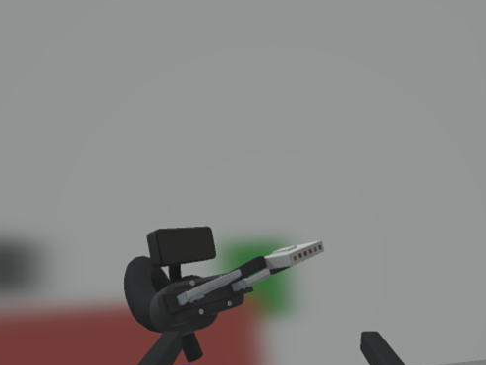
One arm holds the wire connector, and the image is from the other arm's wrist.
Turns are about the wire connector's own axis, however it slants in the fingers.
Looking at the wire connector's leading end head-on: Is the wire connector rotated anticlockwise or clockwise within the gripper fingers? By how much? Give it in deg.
anticlockwise, 8.5°
